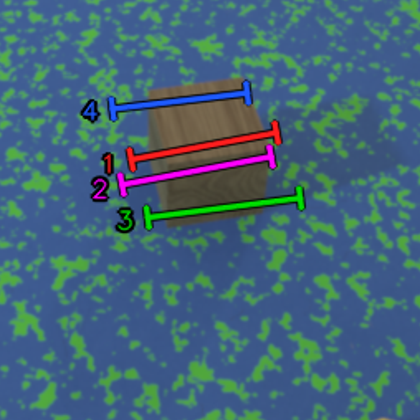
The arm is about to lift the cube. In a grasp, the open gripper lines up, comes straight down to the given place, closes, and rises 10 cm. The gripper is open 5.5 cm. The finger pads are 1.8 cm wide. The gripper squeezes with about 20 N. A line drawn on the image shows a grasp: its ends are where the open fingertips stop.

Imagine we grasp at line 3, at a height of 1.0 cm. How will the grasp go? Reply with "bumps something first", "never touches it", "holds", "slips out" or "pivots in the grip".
holds
